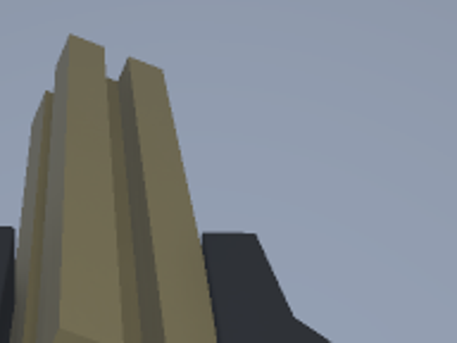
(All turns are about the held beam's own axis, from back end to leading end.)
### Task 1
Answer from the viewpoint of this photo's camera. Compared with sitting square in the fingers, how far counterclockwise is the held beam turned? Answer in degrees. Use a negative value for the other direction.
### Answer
-22
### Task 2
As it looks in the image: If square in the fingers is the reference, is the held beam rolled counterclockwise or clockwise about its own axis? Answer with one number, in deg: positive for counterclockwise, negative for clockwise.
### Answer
-22
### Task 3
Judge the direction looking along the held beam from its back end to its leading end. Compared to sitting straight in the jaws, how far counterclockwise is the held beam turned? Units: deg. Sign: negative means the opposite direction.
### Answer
-22
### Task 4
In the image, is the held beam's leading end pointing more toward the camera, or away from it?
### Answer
away
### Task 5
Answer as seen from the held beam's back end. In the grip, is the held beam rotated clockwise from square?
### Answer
yes
